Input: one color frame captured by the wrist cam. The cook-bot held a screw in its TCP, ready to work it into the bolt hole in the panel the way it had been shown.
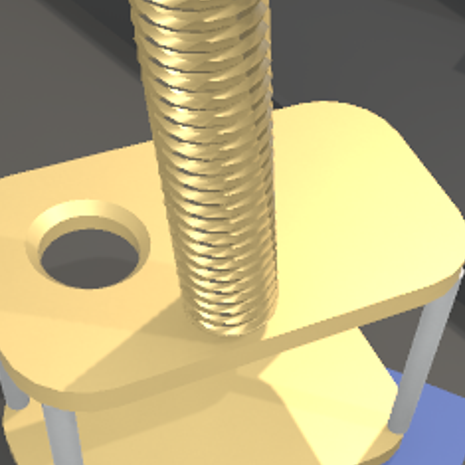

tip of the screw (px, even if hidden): (230,300)
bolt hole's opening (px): (88,243)
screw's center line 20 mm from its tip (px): (221,211)
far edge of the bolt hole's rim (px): (89,207)
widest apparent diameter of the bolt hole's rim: 103 px
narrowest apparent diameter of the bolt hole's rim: 74 px
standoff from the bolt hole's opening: 2.3 mm
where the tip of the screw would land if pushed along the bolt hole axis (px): (229,310)

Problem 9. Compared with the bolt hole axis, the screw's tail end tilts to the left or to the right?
left

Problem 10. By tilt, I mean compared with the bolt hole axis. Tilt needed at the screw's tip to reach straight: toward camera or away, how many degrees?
Toward, 4°

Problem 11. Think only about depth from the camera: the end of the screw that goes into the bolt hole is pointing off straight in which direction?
Away from the camera

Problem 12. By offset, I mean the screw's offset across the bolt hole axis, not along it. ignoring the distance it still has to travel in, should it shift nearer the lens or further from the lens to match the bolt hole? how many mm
further from the lens, 14.7 mm

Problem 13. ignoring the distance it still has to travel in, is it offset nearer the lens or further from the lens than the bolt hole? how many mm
nearer the lens, 14.7 mm

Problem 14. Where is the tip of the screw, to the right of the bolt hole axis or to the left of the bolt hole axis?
right
